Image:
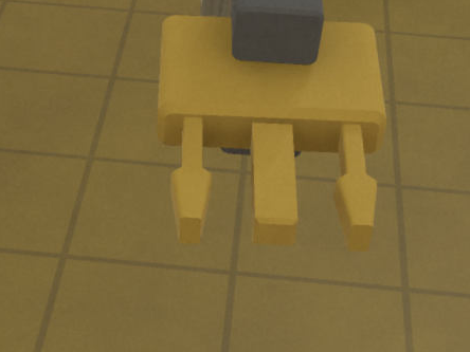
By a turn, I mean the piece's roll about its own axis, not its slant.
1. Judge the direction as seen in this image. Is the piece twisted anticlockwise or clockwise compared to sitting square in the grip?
Anticlockwise
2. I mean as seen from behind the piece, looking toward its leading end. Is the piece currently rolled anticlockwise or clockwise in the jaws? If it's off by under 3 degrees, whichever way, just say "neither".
neither
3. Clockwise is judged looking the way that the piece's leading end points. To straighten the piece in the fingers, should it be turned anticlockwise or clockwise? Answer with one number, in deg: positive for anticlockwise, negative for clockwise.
2
